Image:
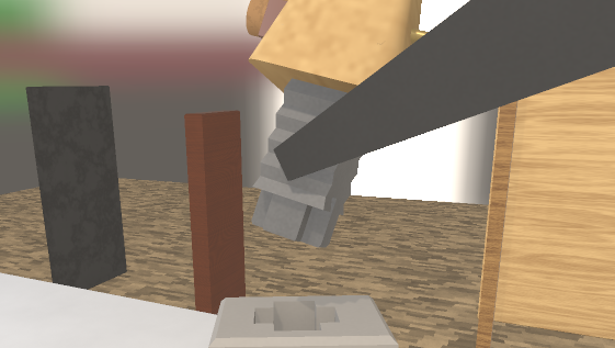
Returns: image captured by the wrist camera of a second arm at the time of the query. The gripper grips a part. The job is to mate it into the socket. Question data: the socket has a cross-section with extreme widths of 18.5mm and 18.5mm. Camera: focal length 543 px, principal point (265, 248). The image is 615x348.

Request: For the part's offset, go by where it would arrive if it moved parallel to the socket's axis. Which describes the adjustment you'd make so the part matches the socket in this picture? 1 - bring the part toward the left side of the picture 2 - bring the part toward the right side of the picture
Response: 2
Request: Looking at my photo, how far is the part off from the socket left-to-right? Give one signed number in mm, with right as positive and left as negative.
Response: -1.2 mm
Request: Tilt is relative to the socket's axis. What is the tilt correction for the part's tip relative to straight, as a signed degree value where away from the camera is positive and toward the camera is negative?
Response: +7.6°
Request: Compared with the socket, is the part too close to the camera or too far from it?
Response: Too far
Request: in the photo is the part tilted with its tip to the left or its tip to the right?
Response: left
